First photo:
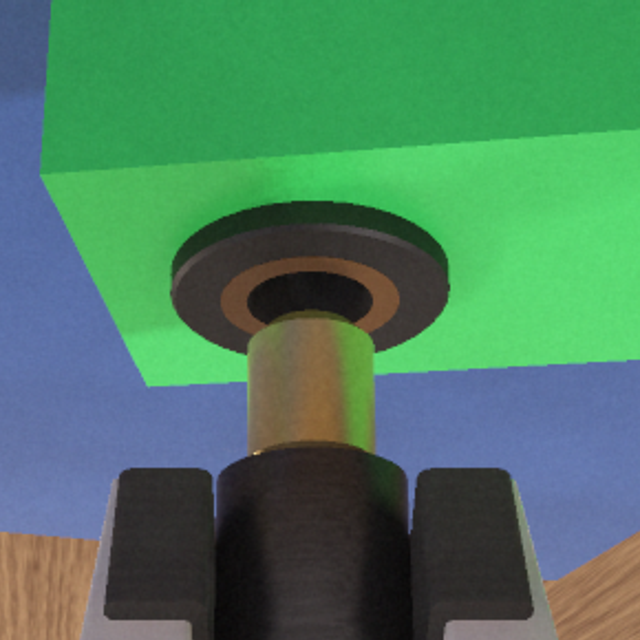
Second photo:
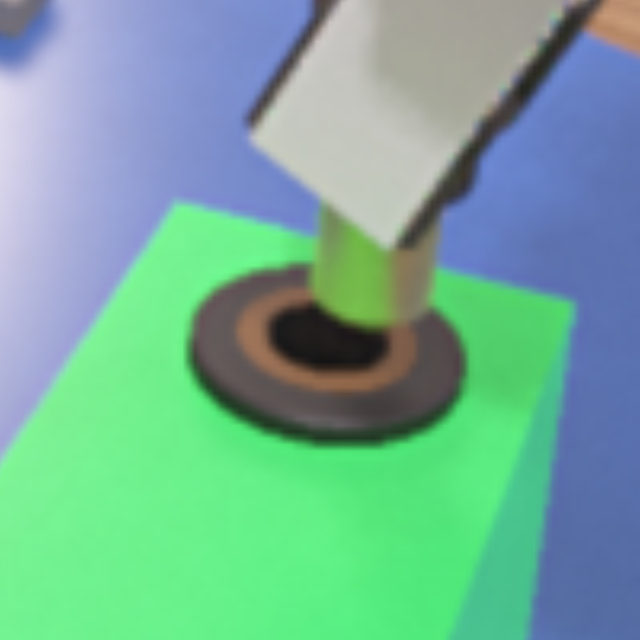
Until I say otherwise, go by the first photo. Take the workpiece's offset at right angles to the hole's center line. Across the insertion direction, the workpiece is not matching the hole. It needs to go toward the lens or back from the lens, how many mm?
Back from the lens, 3.6 mm.
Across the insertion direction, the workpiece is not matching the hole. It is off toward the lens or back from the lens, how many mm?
Toward the lens, 3.6 mm.
